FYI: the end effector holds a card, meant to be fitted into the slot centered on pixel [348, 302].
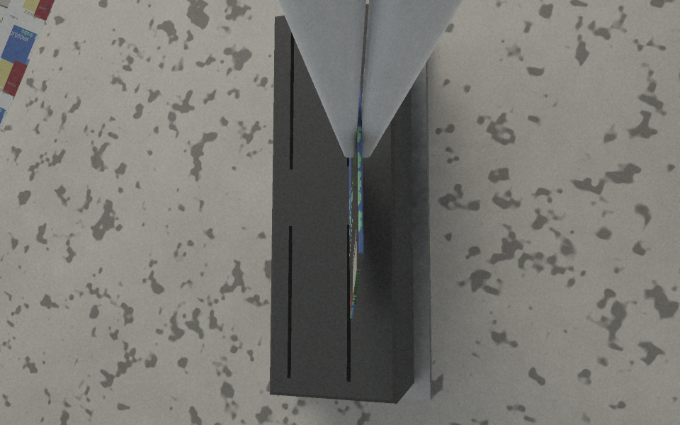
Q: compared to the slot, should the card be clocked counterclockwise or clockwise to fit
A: clockwise

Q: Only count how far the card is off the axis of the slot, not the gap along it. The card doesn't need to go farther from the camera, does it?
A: Yes, it does.

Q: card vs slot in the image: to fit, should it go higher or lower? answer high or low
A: low

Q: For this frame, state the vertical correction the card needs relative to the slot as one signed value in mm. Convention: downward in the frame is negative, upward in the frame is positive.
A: -22 mm

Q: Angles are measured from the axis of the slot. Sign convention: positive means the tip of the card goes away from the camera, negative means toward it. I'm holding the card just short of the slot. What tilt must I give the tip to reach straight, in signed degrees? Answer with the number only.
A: -17

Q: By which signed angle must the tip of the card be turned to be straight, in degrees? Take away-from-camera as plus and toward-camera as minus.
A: -17°

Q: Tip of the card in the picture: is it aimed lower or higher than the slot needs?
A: lower
